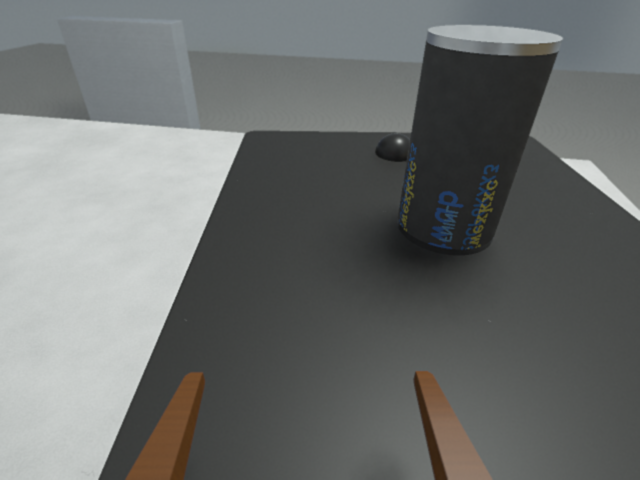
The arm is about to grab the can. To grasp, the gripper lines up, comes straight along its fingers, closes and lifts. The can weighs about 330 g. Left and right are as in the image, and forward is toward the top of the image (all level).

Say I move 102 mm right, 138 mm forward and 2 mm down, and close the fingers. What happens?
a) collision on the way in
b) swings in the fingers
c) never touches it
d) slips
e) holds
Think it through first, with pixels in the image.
Open fingertips: (421, 189) and (530, 190)
Their height above the table: 36 mm
Way in: a finger hits the can at (426, 194).
Answer: a
